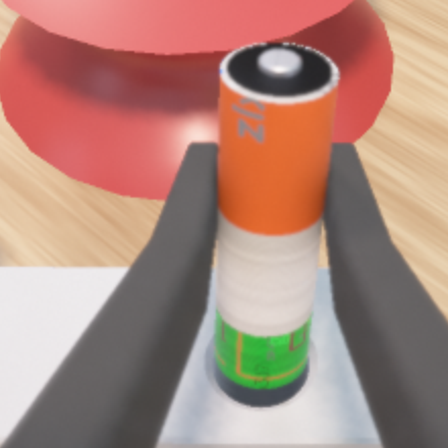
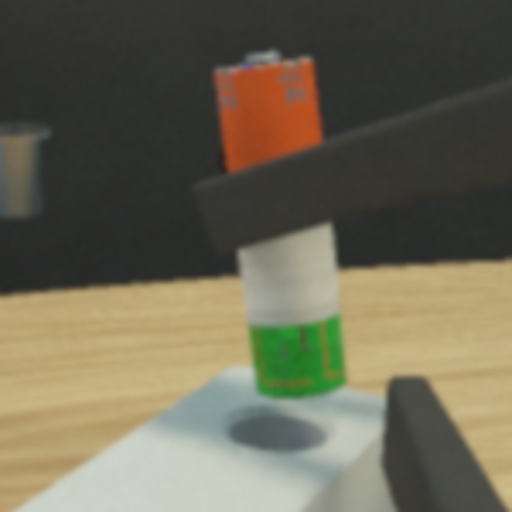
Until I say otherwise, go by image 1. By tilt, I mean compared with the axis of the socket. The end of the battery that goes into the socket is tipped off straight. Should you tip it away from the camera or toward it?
away
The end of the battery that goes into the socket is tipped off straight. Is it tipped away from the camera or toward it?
toward
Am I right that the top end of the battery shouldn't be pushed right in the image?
Yes
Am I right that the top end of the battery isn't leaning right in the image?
No
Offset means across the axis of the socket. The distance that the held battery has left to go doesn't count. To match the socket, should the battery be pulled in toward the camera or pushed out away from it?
Pushed out
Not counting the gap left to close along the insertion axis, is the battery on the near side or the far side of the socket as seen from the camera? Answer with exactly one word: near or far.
near
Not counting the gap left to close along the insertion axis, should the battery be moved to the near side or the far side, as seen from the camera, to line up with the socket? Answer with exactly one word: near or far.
far
